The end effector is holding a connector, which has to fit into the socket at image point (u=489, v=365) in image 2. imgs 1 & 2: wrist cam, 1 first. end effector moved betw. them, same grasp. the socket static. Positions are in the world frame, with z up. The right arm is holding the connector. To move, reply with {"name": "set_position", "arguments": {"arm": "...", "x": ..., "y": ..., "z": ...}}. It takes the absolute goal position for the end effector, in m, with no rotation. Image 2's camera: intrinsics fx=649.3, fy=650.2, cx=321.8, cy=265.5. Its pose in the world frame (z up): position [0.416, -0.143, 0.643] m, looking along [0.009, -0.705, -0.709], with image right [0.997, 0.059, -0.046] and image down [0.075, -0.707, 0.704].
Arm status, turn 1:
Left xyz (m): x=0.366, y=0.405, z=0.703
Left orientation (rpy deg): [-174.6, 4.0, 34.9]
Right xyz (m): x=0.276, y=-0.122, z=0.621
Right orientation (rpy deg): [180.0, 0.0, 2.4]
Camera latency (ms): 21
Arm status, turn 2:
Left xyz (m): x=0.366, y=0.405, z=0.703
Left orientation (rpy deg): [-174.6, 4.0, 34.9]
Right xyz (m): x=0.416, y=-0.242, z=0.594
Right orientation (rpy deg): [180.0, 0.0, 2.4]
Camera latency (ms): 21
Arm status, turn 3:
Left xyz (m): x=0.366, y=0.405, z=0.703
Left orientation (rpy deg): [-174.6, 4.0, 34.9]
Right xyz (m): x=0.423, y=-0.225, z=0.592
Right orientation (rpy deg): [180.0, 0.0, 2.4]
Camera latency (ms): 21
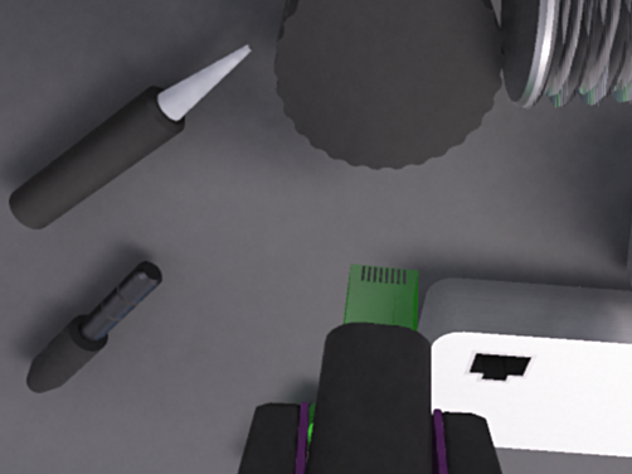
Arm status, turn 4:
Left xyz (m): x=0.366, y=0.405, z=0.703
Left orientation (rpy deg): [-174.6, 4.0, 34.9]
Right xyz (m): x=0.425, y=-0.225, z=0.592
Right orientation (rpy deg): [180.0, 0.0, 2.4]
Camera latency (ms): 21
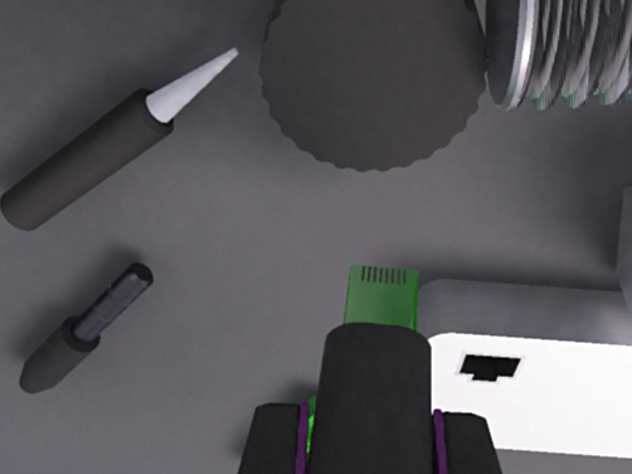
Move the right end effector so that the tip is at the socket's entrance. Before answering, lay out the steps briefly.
Now at x=0.425, y=-0.225, z=0.592
Move by x=0.028, y=-0.034, z=-0.009
x: 0.425 + 0.028 = 0.453
y: -0.225 - 0.034 = -0.259
z: 0.592 - 0.009 = 0.583
So: {"name": "set_position", "arguments": {"arm": "right", "x": 0.453, "y": -0.259, "z": 0.583}}
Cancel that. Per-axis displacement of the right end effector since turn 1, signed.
x=0.149, y=-0.103, z=-0.029
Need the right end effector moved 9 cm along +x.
{"name": "set_position", "arguments": {"arm": "right", "x": 0.515, "y": -0.225, "z": 0.592}}
